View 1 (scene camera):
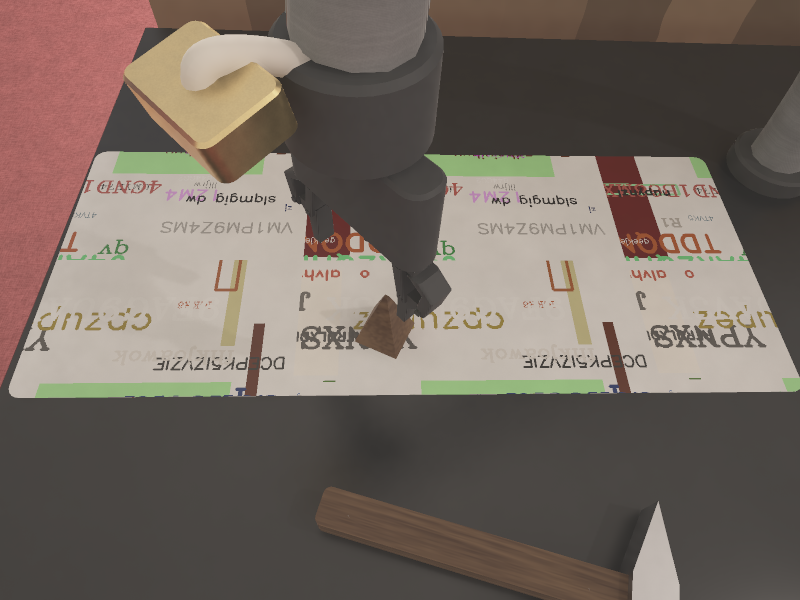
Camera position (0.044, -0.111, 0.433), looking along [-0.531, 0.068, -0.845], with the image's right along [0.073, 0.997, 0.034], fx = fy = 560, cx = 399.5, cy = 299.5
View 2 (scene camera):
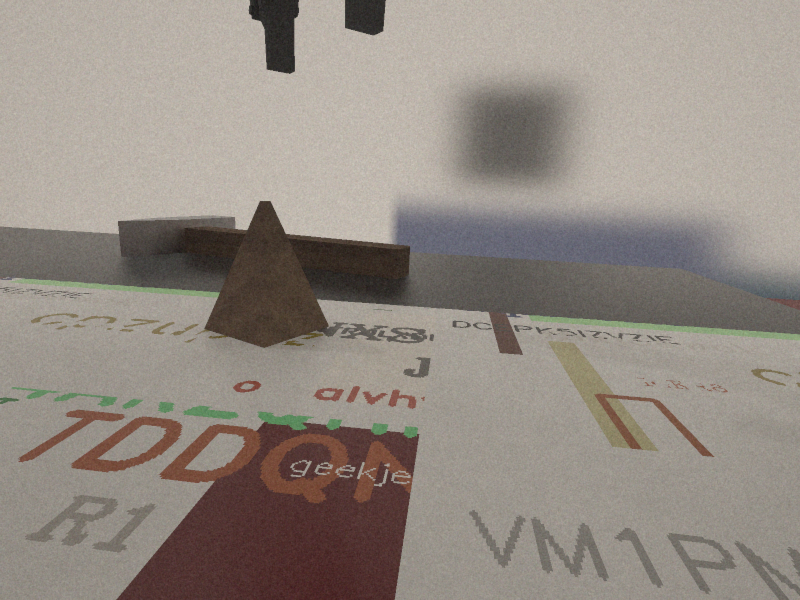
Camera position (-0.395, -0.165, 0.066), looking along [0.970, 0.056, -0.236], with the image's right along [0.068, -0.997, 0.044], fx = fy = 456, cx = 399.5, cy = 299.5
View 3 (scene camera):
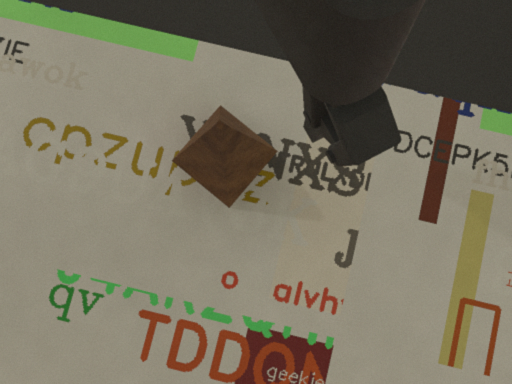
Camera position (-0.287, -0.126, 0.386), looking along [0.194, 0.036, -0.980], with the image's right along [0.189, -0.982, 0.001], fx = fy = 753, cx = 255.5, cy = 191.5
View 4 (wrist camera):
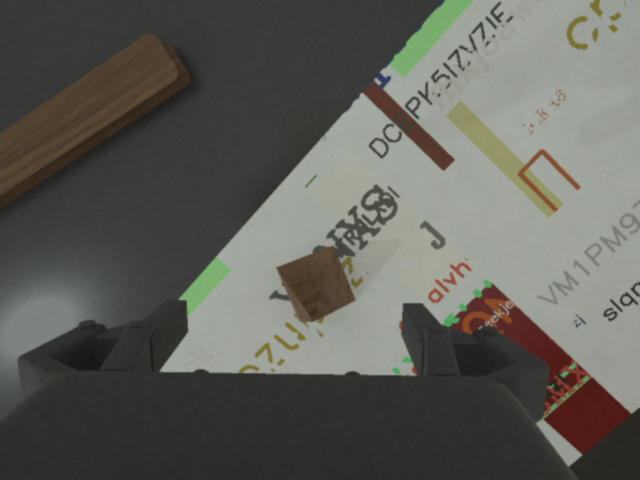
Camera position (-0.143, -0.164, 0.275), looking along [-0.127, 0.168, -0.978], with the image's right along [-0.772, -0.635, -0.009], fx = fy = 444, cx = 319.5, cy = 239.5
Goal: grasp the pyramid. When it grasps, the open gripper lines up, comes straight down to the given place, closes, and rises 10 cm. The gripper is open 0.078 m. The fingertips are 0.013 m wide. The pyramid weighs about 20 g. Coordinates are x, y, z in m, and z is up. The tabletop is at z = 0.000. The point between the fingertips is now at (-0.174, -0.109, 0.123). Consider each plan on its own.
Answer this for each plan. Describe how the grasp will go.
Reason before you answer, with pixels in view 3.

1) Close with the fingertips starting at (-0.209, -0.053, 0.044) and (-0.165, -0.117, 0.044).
Open fingertips: (132, 145) and (285, 83)
Their height above the table: 0.044 m
Way in: clear.
The fingers overlap it by 0.008 m from their tips.
They meet a corner or a slope.
That's too steep for friction to hold.
Answer: It slips out as the fingers close.

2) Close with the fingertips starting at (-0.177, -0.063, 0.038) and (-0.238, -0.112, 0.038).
Open fingertips: (169, 89) and (244, 230)
Their height above the table: 0.038 m
Way in: clear.
The fingers overlap it by 0.010 m from their tips.
They meet a corner or a slope.
That's too steep for friction to hold.
Answer: It slips out as the fingers close.

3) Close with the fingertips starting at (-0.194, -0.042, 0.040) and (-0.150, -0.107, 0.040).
Open fingertips: (119, 114) and (269, 54)
Their height above the table: 0.040 m
Way in: clear.
Between the pads: nothing. They close 0.013 m to the side of it.
Answer: The fingers miss it, and close on air.

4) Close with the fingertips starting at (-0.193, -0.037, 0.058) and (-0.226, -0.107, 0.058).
Open fingertips: (101, 97) and (238, 197)
Their height above the table: 0.058 m
Way in: clear.
Between the pads: nothing. They close 0.041 m short of it.
Answer: The fingers miss it, and close on air.
